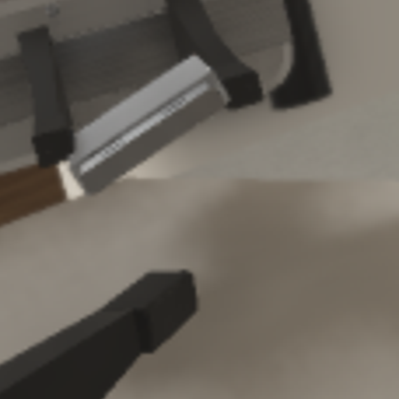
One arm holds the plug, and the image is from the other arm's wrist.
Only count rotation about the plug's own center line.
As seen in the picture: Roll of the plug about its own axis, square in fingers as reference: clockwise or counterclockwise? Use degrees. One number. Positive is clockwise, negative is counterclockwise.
-17.3

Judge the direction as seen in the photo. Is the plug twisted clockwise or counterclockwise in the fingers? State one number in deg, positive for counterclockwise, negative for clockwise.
17.3

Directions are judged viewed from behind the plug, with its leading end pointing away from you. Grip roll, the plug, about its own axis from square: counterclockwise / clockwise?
clockwise

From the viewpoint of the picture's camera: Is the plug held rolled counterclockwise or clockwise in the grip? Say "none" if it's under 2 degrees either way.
counterclockwise

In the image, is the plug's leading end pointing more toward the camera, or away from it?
toward
